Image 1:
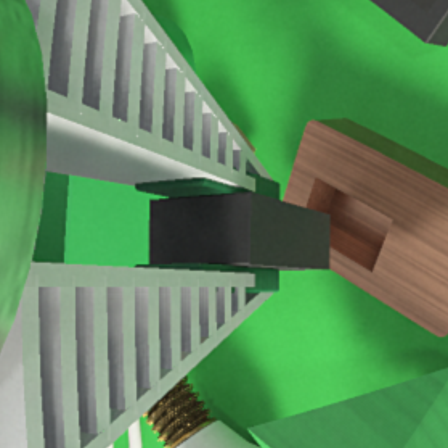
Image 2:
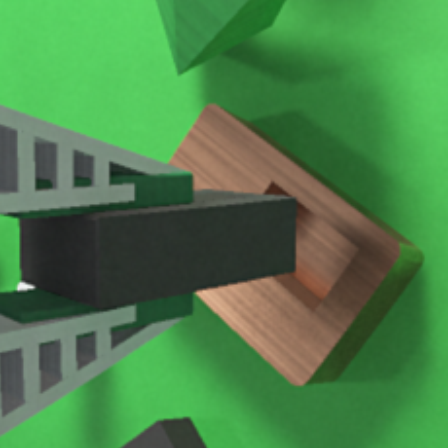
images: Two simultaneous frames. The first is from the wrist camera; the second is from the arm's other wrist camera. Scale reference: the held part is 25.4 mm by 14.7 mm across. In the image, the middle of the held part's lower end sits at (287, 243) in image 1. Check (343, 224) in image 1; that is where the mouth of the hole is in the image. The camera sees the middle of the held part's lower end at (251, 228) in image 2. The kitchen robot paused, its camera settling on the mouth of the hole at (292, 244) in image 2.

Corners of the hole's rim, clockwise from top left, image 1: (315, 176), (392, 219), (372, 272), (298, 228)
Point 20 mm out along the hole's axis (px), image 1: (305, 236)
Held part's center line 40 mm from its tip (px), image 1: (213, 232)
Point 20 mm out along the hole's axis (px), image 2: (251, 234)
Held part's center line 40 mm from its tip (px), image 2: (90, 249)
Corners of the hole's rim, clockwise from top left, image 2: (272, 180), (359, 248), (313, 312), (230, 240)
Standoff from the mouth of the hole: 25 mm
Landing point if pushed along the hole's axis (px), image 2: (303, 242)
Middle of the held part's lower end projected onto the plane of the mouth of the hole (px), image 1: (336, 227)
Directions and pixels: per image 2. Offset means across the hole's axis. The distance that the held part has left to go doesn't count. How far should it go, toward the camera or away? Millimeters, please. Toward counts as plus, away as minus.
-3 mm
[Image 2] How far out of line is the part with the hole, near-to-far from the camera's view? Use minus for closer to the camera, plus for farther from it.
-3 mm
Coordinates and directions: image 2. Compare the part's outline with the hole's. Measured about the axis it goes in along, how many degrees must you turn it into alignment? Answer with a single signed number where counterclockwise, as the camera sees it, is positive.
-29 degrees
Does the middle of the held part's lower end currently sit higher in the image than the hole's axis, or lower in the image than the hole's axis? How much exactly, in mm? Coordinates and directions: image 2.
Higher, 1 mm
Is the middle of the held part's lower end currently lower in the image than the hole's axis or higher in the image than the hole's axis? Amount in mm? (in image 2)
Higher, 1 mm
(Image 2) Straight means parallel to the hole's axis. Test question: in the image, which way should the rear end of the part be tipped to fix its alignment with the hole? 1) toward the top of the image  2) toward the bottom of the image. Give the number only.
1
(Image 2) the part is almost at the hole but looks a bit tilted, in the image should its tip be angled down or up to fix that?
its tip should be angled down.
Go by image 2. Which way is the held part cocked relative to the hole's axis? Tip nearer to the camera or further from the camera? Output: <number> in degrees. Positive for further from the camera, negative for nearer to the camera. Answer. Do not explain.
-12
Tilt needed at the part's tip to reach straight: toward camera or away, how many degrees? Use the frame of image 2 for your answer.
Away, 12°
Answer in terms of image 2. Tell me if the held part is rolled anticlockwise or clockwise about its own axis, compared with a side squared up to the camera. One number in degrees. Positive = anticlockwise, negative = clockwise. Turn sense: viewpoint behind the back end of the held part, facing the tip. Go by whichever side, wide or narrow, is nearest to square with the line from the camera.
-11
